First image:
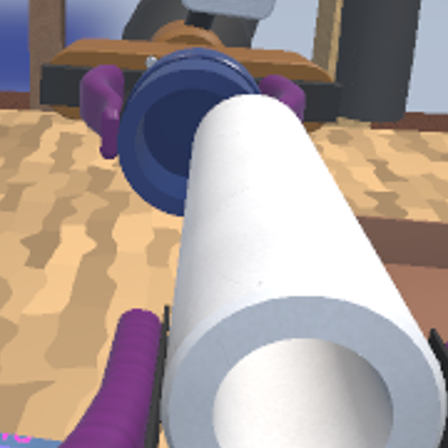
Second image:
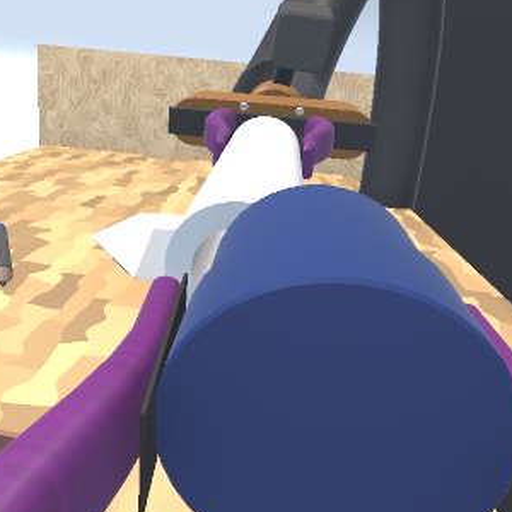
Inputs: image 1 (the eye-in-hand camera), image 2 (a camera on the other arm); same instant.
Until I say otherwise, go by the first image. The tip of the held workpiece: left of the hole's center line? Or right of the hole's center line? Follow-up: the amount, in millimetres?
16 mm right

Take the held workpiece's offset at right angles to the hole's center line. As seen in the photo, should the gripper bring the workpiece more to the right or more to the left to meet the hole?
It should bring it more to the left.

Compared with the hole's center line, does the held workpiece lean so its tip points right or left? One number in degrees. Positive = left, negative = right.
0
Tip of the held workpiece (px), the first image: (249, 151)
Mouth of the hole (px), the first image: (192, 145)
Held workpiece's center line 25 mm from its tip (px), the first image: (254, 174)
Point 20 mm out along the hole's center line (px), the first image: (189, 162)
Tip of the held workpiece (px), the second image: (237, 272)
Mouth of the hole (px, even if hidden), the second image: (313, 283)
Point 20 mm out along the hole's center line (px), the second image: (309, 247)
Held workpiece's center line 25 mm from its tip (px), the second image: (246, 232)
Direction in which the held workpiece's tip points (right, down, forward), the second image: [-0.12, 0.33, -0.94]
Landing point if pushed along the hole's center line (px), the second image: (236, 274)
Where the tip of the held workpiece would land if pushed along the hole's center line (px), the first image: (249, 150)

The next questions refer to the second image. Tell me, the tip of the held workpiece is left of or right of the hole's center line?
Left

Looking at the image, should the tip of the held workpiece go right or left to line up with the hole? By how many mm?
16 mm right
